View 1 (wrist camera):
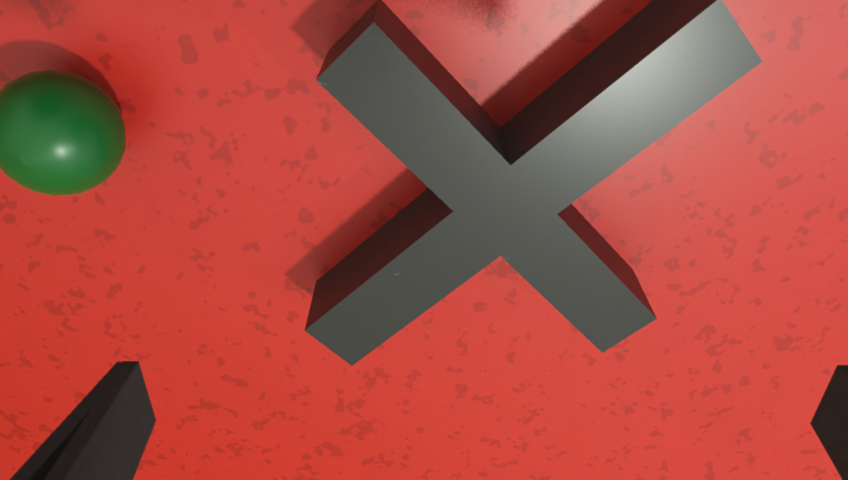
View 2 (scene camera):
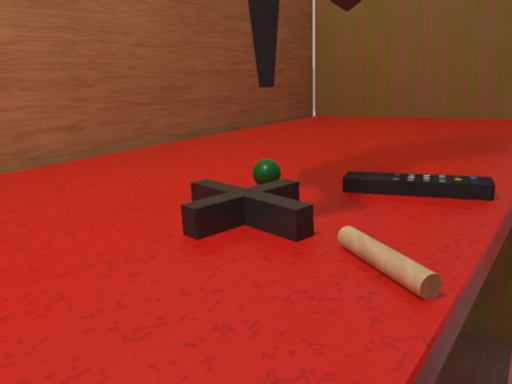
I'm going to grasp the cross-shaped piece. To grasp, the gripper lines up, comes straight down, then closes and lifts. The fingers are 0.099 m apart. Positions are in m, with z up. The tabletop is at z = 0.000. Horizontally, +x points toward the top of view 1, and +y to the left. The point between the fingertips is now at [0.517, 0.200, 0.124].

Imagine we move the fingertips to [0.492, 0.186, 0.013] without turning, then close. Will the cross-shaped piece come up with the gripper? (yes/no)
yes
